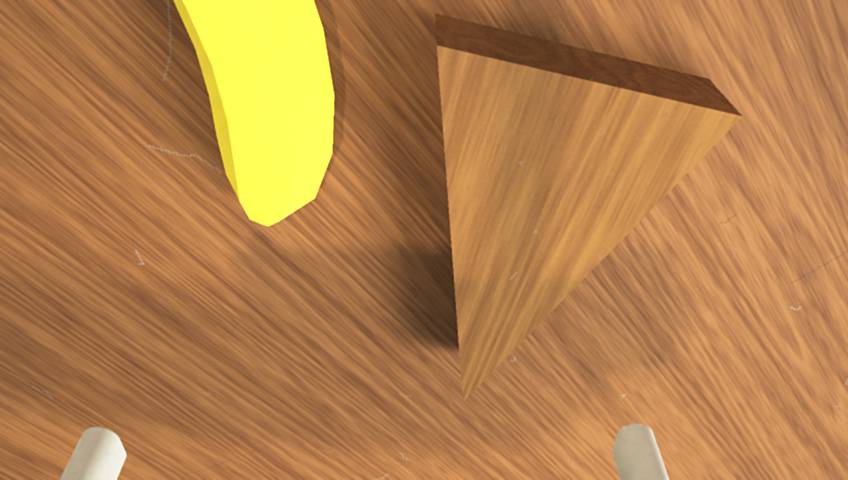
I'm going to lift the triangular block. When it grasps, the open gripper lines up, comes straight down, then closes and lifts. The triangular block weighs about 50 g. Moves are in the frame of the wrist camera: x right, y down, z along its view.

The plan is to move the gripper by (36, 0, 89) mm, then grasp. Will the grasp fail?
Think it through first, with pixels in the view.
Open fingertips: (366, 355) and (644, 353)
Their height above the table: 12 mm
Way in: clear.
The fingers overlap it by 10 mm from their tips.
Width at the pads: 8 mm
Once gripped, the pads press on it about 20° from head-on.
Weight: about 50 g
Center of mass: (533, 192), 61 mm horizontally from the middle of where it's gripped
The pads can hold that.
Answer: No

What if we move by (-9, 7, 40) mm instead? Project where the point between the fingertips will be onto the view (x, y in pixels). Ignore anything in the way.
(345, 417)
